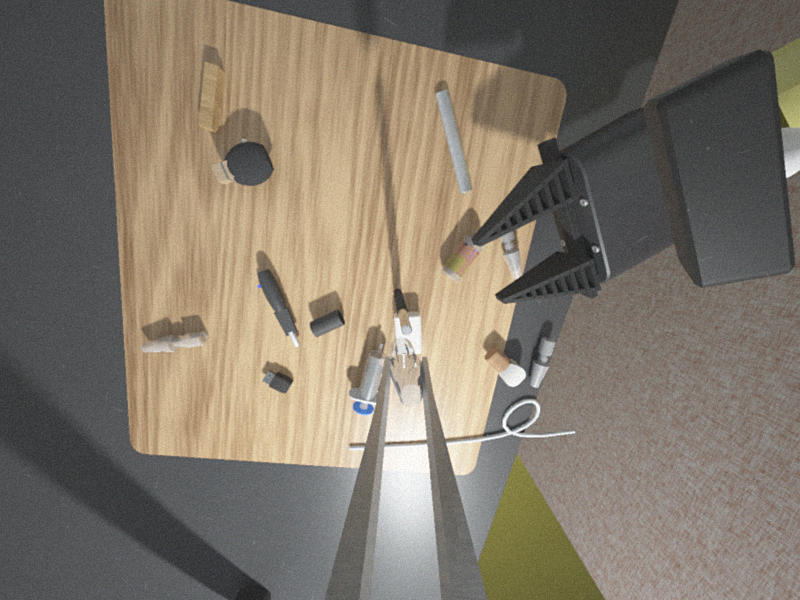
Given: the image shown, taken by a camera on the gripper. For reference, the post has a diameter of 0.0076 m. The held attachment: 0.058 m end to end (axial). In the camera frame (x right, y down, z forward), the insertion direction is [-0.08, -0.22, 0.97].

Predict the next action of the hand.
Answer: Swing the held attachment's rear end 5° to the far side, pivoting on its leading end. Shift the held attachment 6 mm right and 4 mm to the near side. Then slide it straight on.
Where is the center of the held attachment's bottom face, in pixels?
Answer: [401, 348]
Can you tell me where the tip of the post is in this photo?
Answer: [406, 330]
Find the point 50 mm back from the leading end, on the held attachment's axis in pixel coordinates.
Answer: [409, 386]
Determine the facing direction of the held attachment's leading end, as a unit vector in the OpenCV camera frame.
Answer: [-0.08, -0.14, 0.99]
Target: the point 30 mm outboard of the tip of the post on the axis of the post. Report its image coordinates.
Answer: [411, 348]
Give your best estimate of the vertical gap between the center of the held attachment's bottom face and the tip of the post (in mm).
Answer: 18 mm
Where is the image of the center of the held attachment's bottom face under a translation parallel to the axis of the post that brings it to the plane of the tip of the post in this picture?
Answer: [399, 337]
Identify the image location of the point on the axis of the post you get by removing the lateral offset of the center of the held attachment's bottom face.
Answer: [409, 340]
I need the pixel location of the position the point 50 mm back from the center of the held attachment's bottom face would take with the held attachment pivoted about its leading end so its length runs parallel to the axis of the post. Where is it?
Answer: [408, 395]
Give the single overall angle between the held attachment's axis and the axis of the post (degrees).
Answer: 5°
